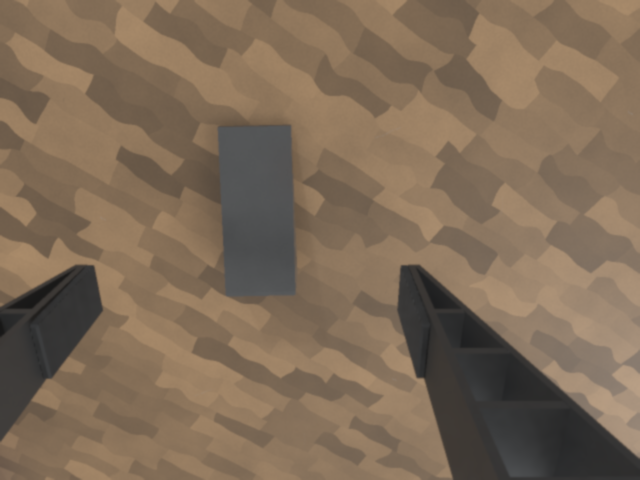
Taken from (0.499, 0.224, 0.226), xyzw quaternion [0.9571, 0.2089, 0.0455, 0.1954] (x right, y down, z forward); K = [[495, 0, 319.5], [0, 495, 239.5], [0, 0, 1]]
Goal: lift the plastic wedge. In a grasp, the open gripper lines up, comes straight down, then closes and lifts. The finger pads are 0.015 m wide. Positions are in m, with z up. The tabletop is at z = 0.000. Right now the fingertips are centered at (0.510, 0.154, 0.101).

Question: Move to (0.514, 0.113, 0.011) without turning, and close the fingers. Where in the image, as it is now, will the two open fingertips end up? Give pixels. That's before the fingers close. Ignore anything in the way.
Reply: (161, 269) and (338, 269)

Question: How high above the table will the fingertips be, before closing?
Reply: 0.011 m

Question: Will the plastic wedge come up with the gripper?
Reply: Yes
